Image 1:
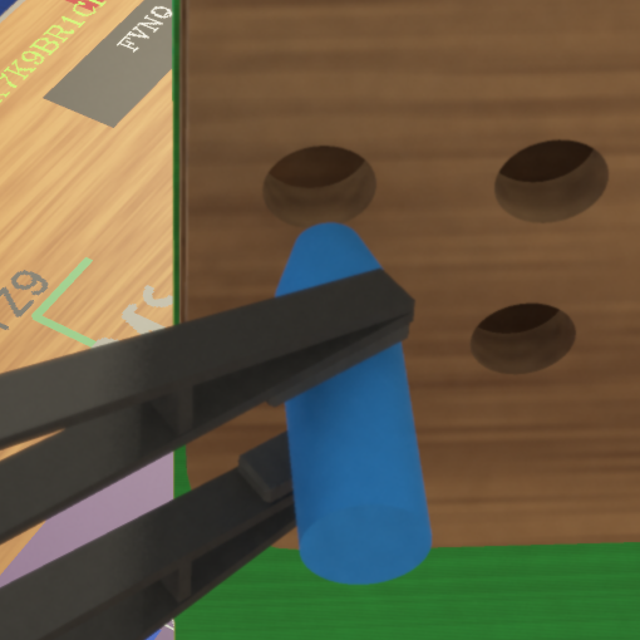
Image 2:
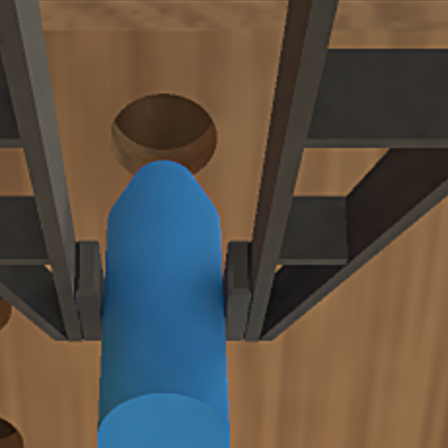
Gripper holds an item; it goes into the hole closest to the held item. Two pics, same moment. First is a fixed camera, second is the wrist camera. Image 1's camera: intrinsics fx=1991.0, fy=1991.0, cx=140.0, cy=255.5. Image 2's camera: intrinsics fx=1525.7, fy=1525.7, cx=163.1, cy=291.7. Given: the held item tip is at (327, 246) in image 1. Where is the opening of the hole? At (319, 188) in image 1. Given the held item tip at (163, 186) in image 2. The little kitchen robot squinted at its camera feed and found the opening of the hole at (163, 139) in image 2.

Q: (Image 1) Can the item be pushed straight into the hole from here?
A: Yes. It's lined up and straight, so push it straight in.
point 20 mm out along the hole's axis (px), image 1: (336, 319)
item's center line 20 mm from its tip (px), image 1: (345, 386)
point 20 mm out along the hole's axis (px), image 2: (163, 245)
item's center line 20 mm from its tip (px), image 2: (163, 302)
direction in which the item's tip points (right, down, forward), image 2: [0.00, -0.65, 0.76]
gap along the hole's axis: 9 mm
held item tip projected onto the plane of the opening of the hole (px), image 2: (163, 139)
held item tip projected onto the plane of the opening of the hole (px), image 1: (320, 188)
